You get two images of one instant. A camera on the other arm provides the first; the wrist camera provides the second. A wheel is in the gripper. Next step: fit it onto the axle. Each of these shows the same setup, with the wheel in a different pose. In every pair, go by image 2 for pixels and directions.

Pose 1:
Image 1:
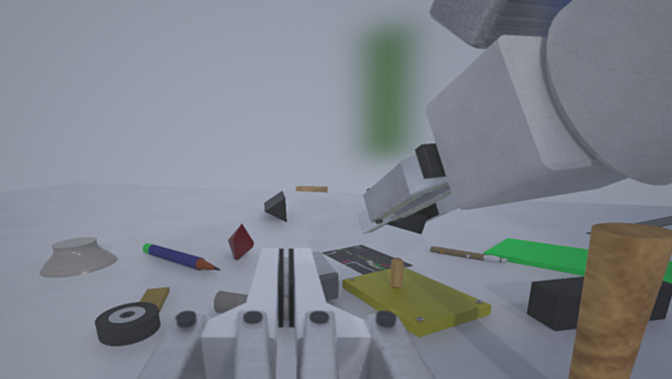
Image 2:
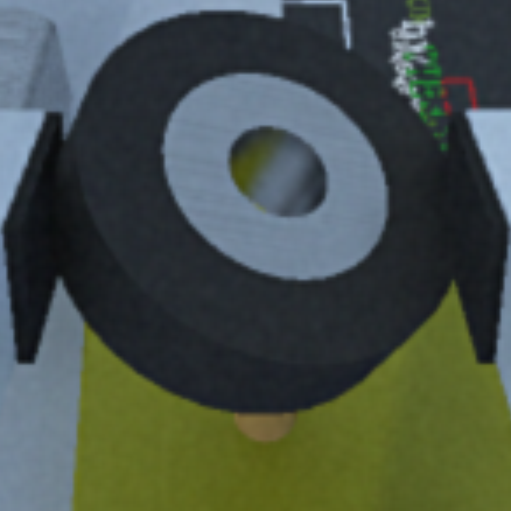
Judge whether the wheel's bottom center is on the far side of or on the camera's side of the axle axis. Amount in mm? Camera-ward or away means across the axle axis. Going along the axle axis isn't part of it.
Far side, 1 mm

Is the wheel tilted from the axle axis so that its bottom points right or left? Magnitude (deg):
Left, 21.0°
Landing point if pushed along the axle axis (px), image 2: [236, 336]

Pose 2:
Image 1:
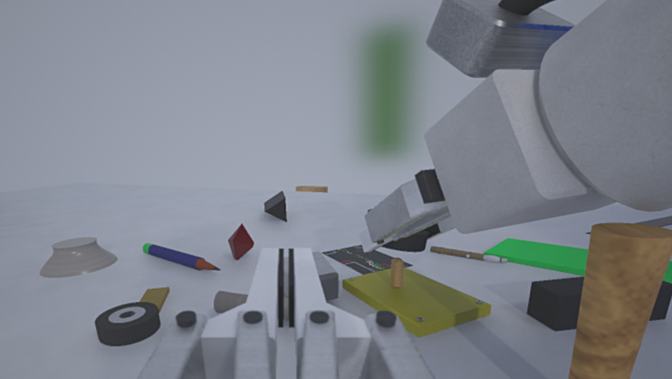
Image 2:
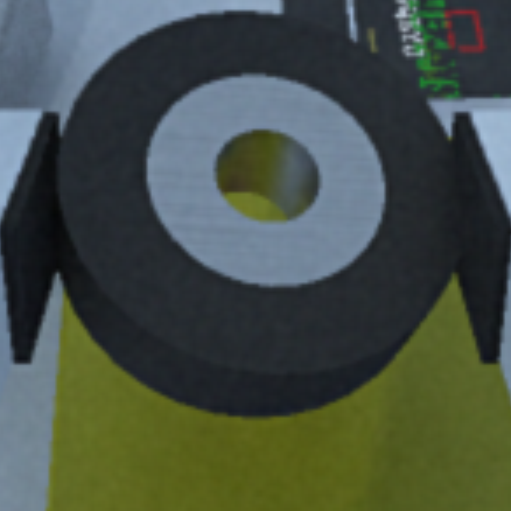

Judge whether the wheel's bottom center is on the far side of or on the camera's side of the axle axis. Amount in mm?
0 mm

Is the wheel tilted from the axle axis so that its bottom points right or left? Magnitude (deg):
Left, 10.4°
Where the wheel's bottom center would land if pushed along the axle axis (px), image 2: [245, 280]

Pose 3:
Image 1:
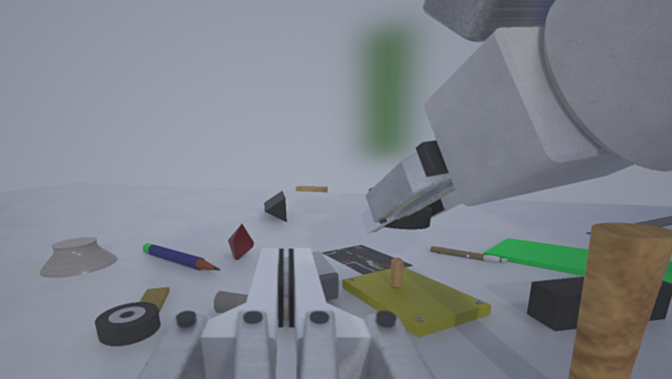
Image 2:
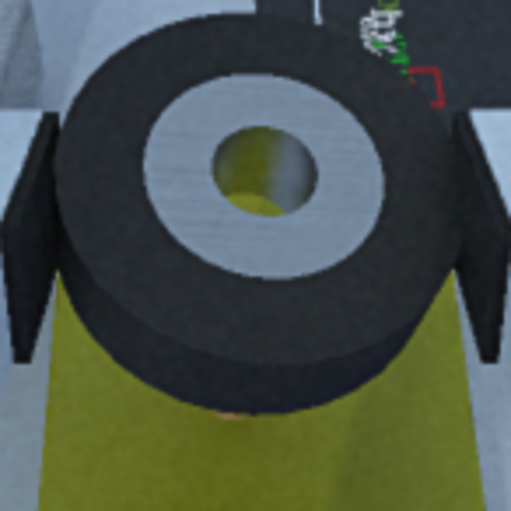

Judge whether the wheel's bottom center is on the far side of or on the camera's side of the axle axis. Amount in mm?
Camera's side, 2 mm

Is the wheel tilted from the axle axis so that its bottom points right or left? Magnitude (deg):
Left, 5.3°
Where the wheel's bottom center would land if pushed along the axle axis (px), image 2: [237, 338]

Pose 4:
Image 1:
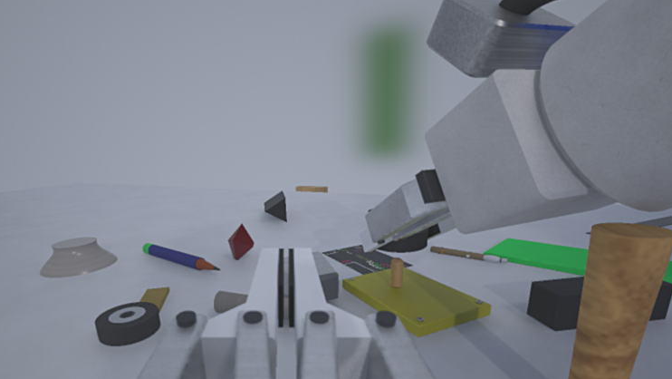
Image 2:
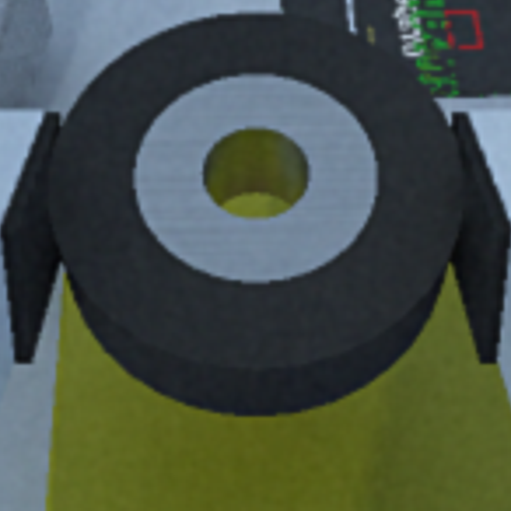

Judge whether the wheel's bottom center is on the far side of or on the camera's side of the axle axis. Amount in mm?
0 mm

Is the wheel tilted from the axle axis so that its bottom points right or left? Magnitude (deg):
0.0°
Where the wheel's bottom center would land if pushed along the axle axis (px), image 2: [256, 280]

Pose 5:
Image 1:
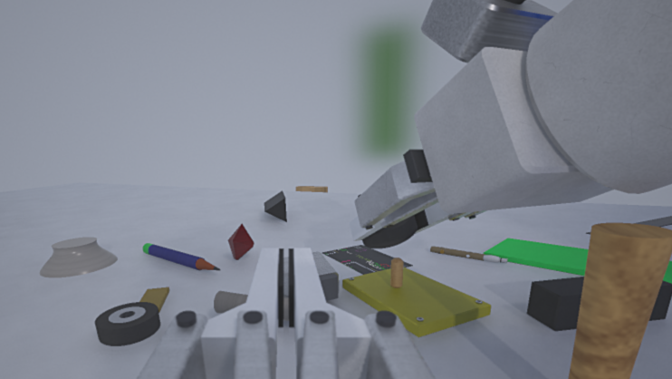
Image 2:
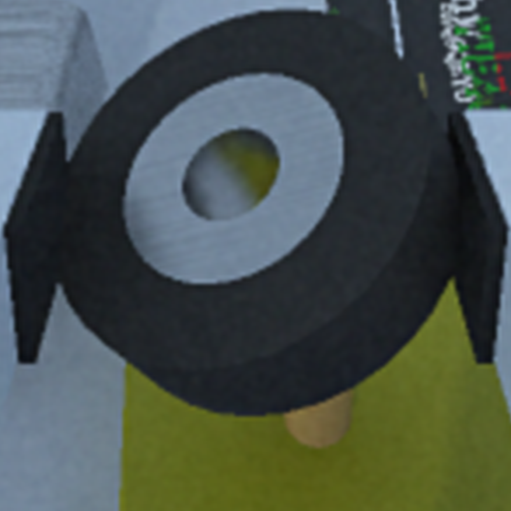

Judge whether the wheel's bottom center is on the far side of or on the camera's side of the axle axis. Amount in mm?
Far side, 6 mm

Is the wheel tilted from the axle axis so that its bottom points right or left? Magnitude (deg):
Right, 20.5°
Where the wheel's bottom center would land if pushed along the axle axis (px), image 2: [286, 305]

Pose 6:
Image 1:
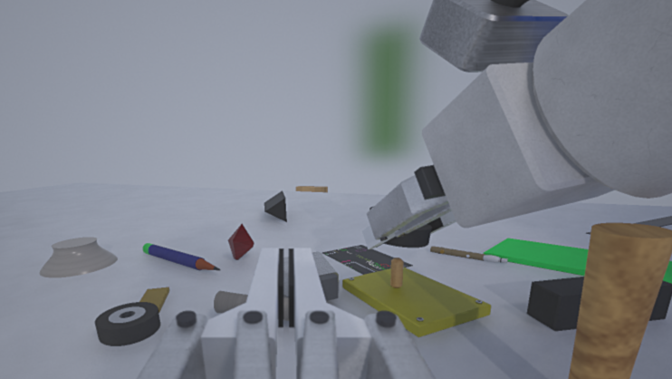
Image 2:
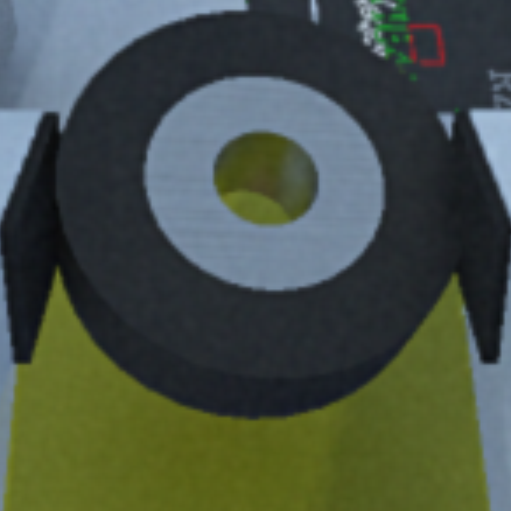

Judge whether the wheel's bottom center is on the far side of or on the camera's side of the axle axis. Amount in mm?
Far side, 2 mm

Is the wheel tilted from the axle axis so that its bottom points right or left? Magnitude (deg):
Left, 6.6°
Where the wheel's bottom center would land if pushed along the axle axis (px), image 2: [241, 287]
